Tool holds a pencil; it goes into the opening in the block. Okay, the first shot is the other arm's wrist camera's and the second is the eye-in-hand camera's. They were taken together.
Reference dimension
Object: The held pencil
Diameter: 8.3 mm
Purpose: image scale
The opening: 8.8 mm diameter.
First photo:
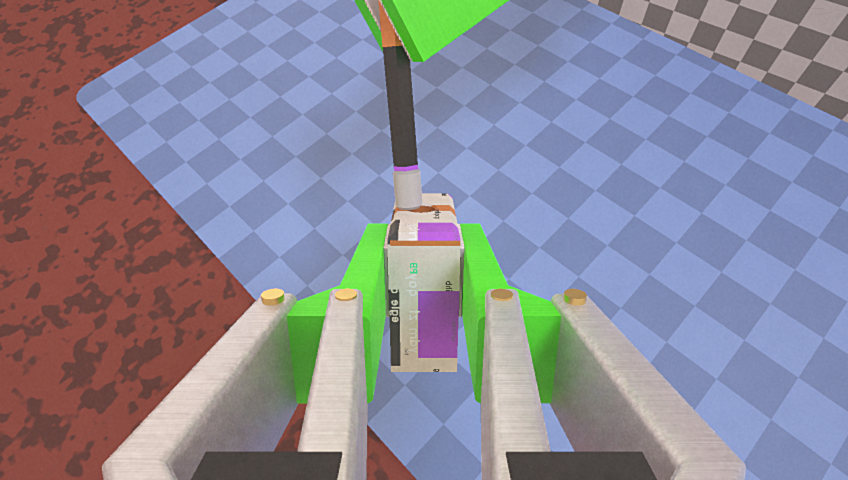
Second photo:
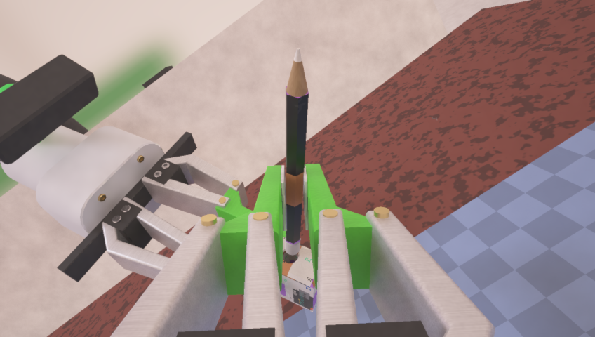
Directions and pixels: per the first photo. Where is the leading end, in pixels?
(409, 207)

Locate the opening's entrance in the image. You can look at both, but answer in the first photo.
(421, 207)

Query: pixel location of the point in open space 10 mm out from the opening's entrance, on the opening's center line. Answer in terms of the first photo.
(421, 176)

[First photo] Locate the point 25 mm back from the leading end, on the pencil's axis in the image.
(402, 124)

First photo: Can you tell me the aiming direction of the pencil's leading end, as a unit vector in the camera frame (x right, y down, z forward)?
[0.07, 0.94, 0.34]

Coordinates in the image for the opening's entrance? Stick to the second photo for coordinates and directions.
(290, 255)

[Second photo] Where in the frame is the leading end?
(292, 249)

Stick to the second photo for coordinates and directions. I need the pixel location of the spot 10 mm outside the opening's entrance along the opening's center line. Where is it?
(289, 247)

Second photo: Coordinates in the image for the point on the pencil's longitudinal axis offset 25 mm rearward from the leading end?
(293, 224)

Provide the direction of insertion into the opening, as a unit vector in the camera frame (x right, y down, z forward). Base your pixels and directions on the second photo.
[0.02, 0.62, 0.78]

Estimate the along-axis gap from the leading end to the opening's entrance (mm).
0

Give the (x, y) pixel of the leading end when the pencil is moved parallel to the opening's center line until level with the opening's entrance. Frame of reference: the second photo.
(292, 249)

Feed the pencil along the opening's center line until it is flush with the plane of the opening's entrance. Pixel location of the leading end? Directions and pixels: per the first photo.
(409, 208)

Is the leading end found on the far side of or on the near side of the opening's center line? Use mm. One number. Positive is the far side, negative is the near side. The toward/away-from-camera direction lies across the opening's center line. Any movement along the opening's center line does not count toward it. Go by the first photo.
0

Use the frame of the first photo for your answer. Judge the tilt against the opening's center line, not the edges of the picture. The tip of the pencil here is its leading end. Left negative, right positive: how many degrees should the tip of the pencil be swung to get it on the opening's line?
-4°

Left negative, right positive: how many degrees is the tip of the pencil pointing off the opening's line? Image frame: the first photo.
4°

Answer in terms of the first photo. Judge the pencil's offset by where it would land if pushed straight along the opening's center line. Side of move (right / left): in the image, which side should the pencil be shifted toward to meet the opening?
Right

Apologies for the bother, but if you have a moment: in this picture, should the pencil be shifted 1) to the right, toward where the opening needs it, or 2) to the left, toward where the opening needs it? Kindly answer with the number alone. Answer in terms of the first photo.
1

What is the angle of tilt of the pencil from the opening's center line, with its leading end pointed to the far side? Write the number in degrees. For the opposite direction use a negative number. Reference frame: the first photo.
-1
